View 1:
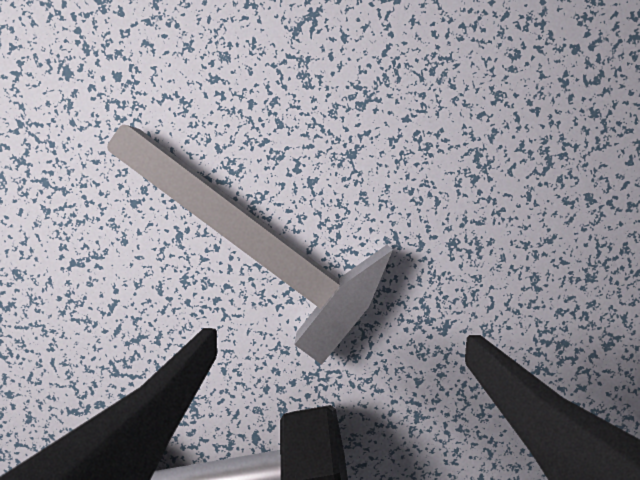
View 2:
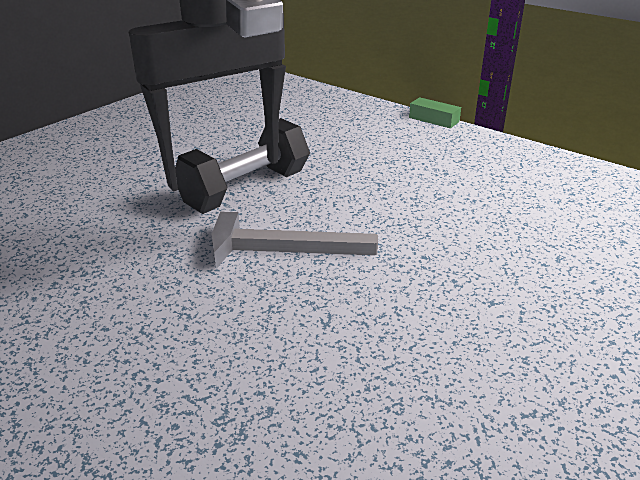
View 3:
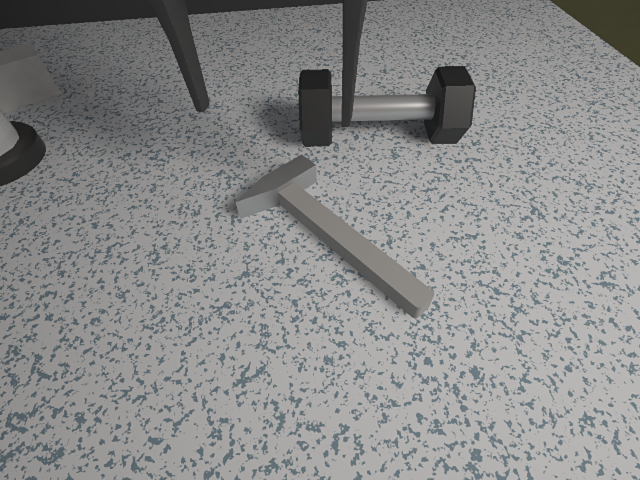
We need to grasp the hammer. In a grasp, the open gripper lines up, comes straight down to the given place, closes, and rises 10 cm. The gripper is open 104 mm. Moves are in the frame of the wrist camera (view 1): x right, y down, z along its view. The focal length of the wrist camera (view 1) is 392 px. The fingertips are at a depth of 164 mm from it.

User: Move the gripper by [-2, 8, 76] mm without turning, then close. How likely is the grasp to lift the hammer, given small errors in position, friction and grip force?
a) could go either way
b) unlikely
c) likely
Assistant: c

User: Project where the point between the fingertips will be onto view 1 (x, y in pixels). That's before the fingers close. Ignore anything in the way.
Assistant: [331, 325]

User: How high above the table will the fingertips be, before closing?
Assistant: 12 mm

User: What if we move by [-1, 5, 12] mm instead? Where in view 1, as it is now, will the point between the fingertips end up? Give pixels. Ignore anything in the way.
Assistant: [337, 349]

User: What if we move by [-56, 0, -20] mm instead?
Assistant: [191, 360]

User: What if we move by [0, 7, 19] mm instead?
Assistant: [339, 349]

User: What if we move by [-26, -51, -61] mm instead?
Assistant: [253, 212]

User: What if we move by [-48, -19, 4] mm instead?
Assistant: [227, 298]

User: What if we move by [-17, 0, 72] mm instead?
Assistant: [306, 313]

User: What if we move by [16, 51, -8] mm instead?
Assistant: [382, 478]
